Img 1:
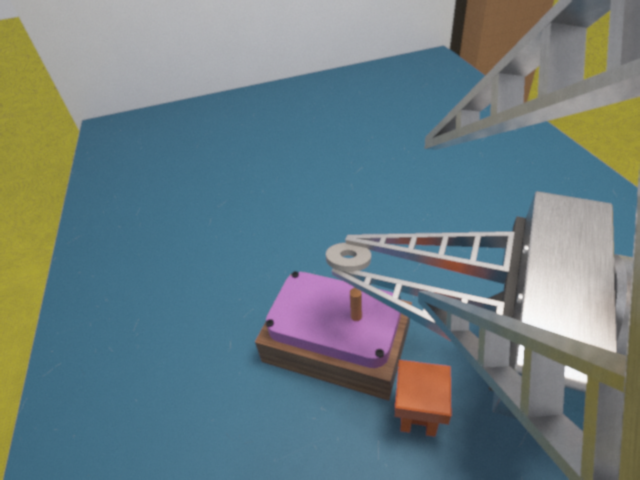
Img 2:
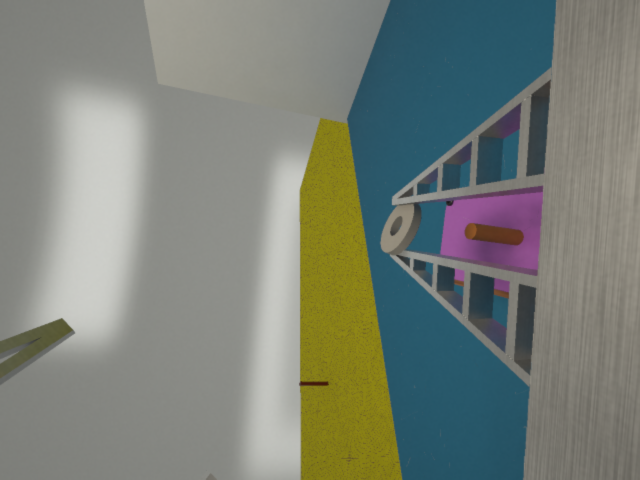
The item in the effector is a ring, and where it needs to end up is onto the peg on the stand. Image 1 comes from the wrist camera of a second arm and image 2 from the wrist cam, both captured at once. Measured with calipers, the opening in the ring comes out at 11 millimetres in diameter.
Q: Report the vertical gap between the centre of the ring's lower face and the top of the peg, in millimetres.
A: 37.3 mm
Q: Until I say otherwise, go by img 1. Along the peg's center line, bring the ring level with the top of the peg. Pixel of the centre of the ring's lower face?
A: (350, 295)
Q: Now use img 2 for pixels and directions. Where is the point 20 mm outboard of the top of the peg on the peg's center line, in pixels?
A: (437, 226)
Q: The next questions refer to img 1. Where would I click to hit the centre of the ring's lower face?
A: (348, 259)
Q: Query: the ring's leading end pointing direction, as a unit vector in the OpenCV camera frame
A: [0.00, 0.87, 0.49]
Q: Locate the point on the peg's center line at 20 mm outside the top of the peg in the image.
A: (354, 274)
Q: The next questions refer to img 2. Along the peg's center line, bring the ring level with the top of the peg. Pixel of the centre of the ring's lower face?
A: (465, 237)
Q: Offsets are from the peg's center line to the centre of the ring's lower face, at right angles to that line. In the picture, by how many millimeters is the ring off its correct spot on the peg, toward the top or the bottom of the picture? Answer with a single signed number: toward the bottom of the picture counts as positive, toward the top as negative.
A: +3.9 mm
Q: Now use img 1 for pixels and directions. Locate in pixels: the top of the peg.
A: (355, 292)
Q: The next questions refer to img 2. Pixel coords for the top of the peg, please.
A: (470, 231)
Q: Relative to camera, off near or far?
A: Far
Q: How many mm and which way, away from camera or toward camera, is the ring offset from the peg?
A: 2.5 mm away from the camera.
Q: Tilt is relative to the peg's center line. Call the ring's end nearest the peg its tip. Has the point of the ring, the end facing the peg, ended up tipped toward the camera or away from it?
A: Toward the camera
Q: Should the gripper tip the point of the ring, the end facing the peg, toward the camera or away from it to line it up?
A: Away from it
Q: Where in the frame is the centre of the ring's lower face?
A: (403, 229)
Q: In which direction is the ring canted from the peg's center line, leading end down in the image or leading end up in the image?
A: Down
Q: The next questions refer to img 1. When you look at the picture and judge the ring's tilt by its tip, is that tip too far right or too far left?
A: The tip is too far left.
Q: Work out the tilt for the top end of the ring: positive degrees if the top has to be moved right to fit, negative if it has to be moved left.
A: -4°
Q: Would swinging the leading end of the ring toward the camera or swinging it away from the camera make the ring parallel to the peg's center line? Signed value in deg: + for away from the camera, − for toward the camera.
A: 15
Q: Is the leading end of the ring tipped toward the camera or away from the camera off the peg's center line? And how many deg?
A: Toward, 15°
